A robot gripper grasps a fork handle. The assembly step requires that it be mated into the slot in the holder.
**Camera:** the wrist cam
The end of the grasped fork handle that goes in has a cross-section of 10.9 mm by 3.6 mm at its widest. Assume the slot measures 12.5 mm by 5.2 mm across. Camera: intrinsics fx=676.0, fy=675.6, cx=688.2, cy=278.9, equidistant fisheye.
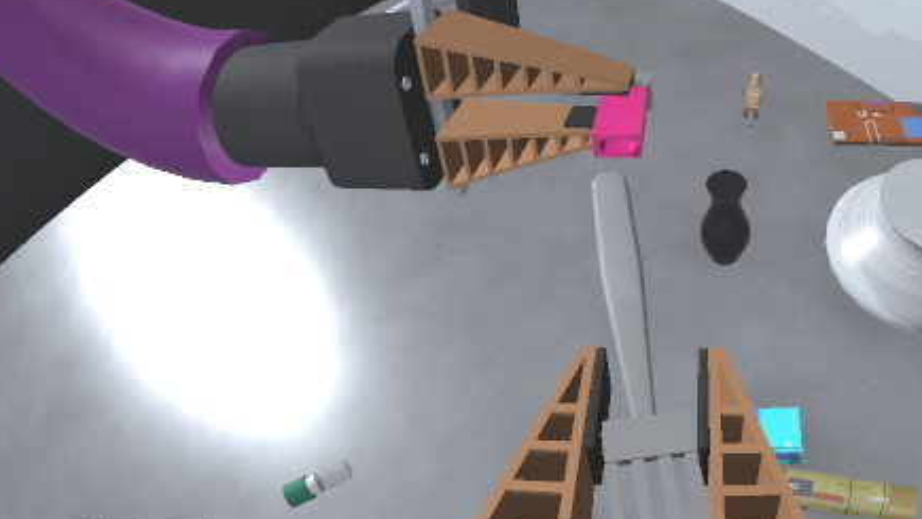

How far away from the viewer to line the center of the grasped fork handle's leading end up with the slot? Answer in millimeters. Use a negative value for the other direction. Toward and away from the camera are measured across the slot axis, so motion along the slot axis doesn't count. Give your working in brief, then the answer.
Leading end at (608, 174), slot at (616, 146)
Gap along the axis ≈ 24.9 mm
Pushed straight in, it lands at (615, 133)
Its miss has a component of 11.9 px toward the viewer
Scale that way ≈ 2.52 px/mm
Offset = 11.9 / 2.52 = 4.7 mm
Answer: 4.7

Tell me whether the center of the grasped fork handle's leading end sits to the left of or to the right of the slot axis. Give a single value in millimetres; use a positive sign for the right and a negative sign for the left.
-1.0
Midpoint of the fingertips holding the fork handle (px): (653, 368)
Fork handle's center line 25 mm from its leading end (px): (615, 225)
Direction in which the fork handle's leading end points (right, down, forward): [-0.17, -0.68, 0.72]
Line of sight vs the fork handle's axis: 34°
